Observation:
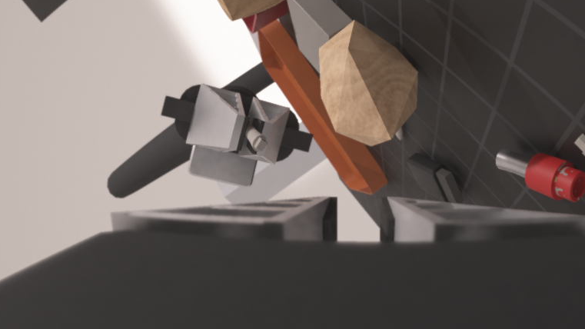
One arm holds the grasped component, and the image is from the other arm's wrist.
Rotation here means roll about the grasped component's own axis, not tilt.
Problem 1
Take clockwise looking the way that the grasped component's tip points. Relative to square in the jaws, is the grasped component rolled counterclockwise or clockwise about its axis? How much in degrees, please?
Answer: Counterclockwise, 17 deg
